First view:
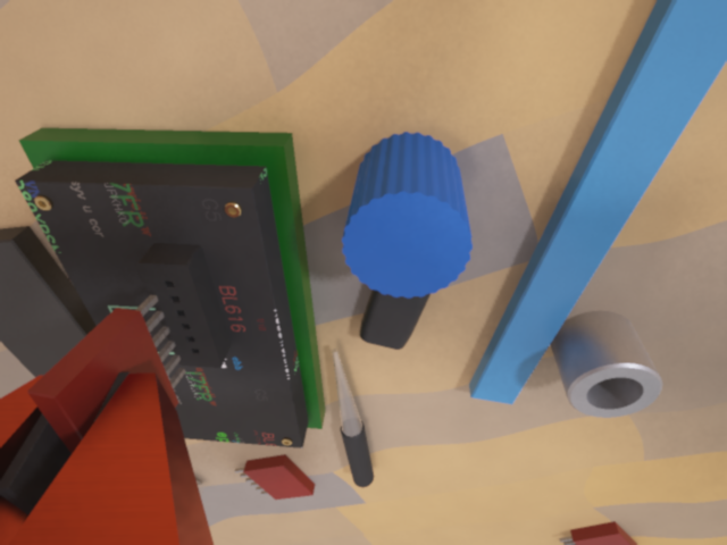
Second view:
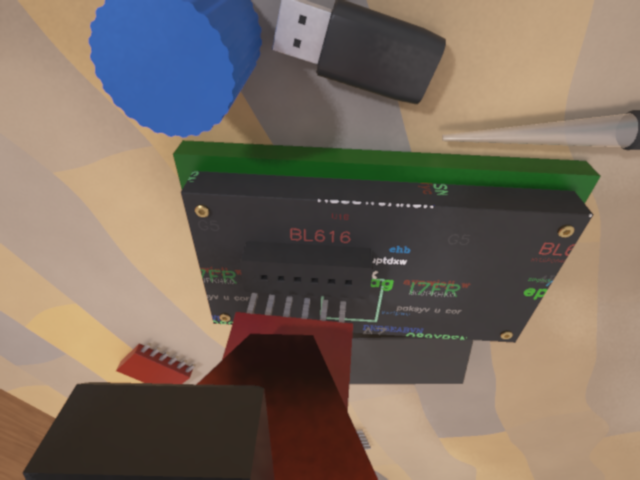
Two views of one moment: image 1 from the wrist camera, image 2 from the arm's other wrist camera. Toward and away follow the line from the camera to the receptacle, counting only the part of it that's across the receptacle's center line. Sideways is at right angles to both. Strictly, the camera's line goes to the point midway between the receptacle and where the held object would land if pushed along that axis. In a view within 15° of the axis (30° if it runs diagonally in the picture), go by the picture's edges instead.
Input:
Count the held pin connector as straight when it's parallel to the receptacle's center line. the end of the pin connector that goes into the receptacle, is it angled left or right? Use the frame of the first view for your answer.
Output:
right
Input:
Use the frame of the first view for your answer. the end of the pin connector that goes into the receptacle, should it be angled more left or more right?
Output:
left
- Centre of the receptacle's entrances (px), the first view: (183, 320)
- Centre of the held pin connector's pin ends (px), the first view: (169, 336)
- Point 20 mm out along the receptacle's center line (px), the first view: (147, 380)
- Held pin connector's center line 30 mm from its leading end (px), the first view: (83, 437)
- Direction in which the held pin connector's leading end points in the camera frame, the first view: [0.23, -0.57, 0.79]
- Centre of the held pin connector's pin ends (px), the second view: (298, 298)
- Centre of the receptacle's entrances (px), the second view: (306, 280)
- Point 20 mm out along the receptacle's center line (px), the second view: (299, 336)
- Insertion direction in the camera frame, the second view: [0.06, -0.65, 0.76]
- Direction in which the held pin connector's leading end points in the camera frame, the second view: [0.11, -0.74, 0.66]
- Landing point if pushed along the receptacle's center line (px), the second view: (301, 280)
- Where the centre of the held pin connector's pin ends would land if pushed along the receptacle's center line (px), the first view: (181, 316)
